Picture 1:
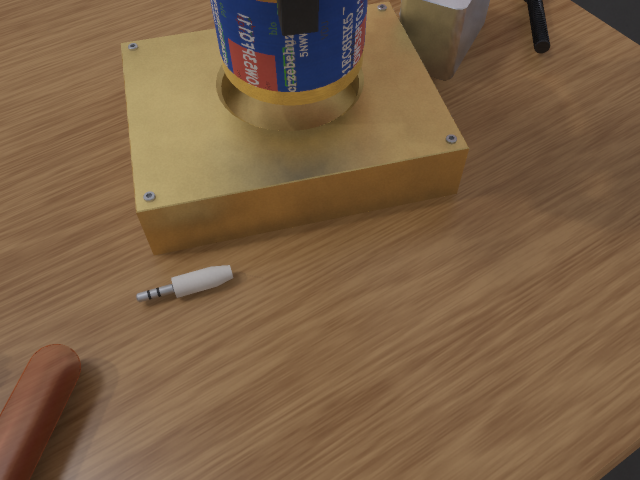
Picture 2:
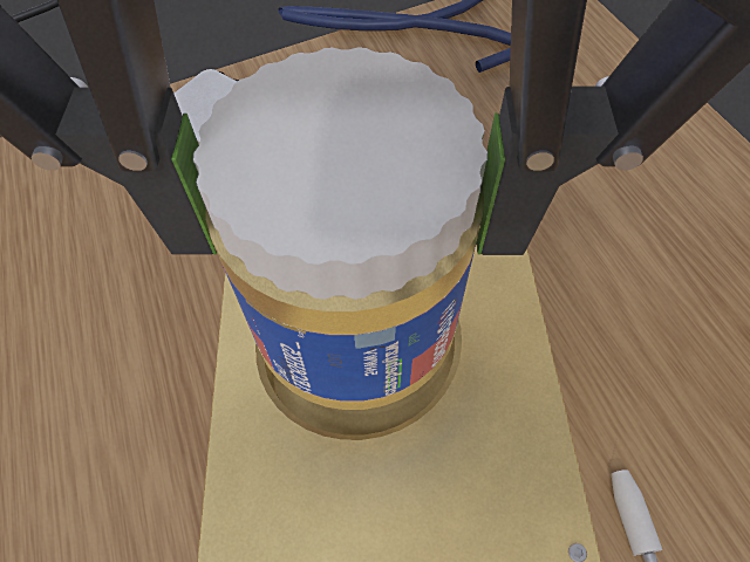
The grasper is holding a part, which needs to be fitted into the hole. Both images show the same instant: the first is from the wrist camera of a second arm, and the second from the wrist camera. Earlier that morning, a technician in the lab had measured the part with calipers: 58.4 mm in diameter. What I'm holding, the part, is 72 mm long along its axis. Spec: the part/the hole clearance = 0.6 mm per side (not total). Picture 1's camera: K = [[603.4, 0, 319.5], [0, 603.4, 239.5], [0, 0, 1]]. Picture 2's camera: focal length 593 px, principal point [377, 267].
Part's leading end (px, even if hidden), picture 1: [292, 57]
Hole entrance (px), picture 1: [290, 78]
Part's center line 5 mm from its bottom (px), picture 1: [292, 47]
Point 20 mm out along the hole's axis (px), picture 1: [287, 39]
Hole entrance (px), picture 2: [357, 337]
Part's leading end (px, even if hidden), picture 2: [355, 315]
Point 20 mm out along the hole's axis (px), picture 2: [350, 305]
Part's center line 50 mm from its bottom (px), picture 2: [346, 211]
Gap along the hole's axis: 1.1 cm
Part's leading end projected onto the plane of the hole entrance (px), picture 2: [359, 332]
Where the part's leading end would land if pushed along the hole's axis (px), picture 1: [293, 78]
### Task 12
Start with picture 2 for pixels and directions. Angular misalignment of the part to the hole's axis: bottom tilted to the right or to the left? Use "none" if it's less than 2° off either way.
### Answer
Left
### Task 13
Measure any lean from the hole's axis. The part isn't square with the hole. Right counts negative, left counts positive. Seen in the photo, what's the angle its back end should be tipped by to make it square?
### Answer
4°
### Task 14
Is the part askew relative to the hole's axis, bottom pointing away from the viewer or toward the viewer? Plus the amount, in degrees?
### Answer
Away, 1°
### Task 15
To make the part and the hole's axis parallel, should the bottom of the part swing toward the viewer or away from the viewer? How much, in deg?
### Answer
Toward, 1°
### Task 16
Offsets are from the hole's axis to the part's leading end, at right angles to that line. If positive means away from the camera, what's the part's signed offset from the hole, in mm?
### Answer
+1 mm
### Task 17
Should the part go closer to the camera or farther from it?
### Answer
Closer
